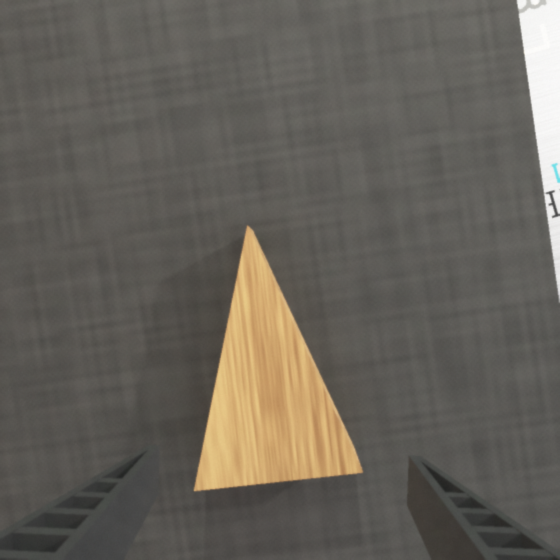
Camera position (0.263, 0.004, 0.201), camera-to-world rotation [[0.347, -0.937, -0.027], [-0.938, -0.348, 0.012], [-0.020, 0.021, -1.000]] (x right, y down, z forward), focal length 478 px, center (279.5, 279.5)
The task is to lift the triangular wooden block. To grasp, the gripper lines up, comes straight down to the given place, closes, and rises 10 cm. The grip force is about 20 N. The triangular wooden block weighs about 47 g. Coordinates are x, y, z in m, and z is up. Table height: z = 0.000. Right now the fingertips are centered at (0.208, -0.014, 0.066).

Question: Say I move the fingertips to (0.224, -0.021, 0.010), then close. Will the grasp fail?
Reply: Yes.

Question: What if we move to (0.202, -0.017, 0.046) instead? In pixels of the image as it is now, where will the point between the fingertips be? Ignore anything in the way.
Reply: (285, 467)

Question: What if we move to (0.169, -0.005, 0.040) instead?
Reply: (218, 537)
